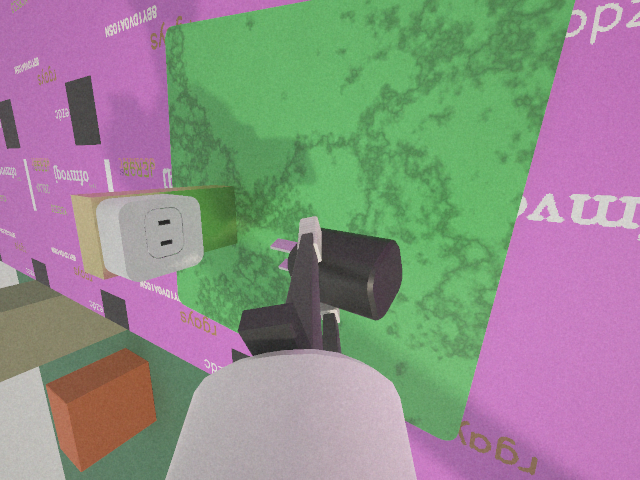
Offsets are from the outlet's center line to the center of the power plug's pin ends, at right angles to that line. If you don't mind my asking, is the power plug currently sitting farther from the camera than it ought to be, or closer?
farther
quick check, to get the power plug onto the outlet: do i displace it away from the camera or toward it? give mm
toward the camera, 3.8 mm
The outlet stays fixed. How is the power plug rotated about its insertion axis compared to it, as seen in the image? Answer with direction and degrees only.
counterclockwise 25.9 degrees
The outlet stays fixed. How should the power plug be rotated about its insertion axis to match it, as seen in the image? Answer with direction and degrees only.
clockwise 25.9 degrees
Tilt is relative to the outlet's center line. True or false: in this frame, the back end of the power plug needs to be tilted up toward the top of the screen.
True
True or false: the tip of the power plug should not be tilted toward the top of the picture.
True
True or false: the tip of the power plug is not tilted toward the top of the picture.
False
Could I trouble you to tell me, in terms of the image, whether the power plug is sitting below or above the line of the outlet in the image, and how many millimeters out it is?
Above, 1.4 mm
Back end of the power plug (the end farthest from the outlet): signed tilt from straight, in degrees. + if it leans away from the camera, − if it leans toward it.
-2.5°
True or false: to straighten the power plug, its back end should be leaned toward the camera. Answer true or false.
false
